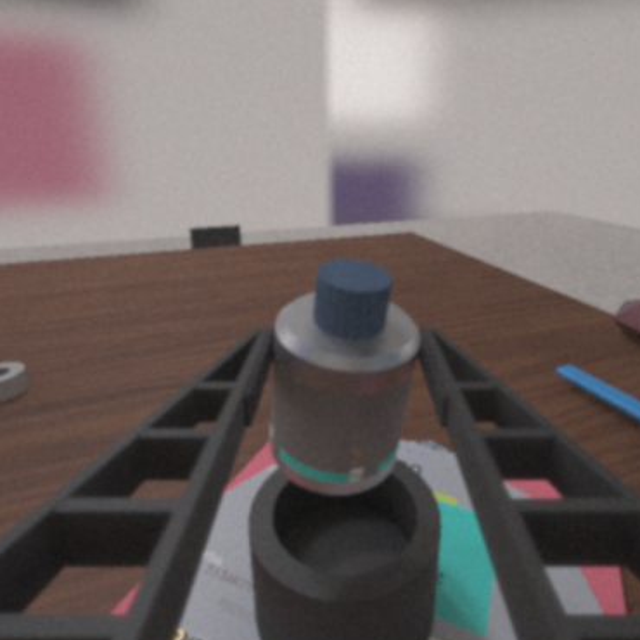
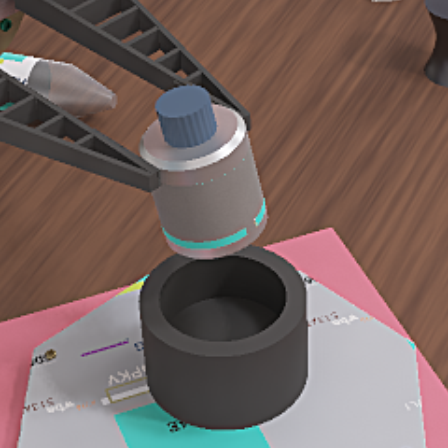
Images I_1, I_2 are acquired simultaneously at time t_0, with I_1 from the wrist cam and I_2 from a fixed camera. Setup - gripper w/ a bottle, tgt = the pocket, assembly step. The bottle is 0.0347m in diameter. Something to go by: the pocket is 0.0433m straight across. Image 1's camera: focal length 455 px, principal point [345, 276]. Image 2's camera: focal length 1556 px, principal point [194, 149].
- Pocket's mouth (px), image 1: [344, 508]
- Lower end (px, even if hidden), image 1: [333, 445]
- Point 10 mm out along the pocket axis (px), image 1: [344, 481]
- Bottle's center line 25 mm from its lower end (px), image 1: [342, 371]
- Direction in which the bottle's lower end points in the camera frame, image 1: [-0.11, 0.90, 0.42]
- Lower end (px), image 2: [217, 228]
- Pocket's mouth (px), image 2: [222, 297]
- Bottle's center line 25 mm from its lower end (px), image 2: [200, 169]
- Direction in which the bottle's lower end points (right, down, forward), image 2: [0.22, 0.79, 0.57]
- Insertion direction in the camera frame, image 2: [0.05, 0.80, 0.60]
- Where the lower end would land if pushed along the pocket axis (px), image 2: [220, 286]
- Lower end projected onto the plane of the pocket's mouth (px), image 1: [333, 520]
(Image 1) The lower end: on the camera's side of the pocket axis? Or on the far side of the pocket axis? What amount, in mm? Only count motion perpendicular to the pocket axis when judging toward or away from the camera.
4.2 mm to the camera's side
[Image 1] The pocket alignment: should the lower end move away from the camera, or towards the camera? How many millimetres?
4.2 mm away
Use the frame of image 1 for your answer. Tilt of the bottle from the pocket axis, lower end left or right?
Left
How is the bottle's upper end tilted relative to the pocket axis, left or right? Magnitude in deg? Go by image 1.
6° right
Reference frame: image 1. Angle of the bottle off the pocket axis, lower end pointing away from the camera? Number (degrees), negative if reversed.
8
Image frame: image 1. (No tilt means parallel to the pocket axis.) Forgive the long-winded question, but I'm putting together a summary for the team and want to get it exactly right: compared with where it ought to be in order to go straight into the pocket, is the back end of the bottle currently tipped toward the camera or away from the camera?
Toward
